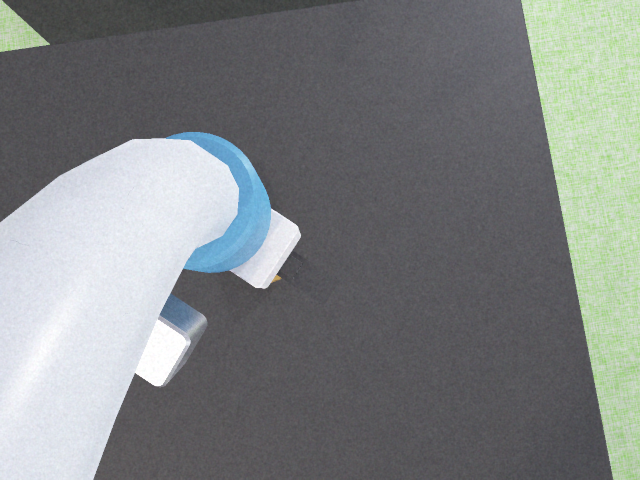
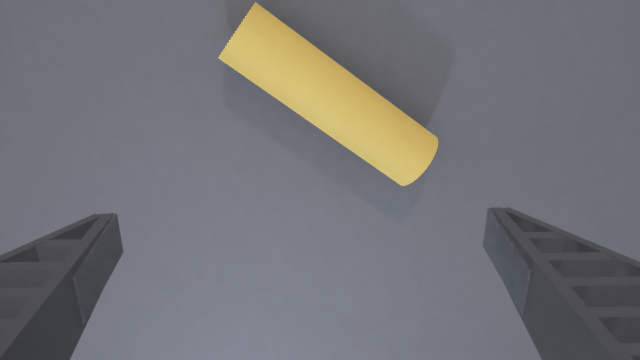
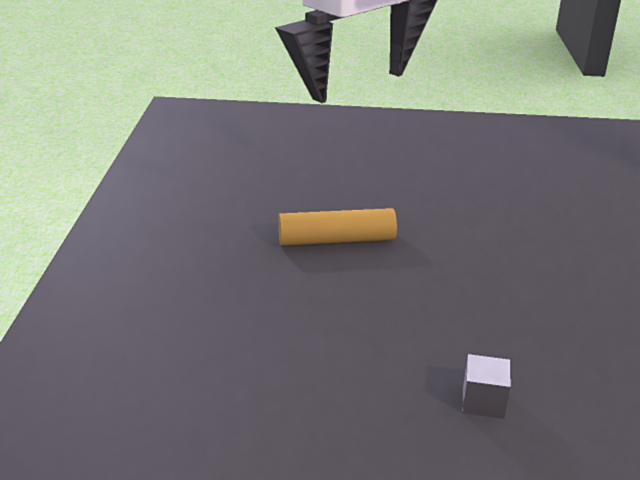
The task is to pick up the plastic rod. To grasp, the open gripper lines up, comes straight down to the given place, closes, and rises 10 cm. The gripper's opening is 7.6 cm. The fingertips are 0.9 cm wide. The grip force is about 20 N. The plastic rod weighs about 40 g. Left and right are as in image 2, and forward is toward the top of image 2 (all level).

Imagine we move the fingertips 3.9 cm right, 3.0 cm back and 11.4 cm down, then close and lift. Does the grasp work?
No

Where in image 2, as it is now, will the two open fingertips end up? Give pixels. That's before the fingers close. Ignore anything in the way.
(304, 158) and (485, 156)
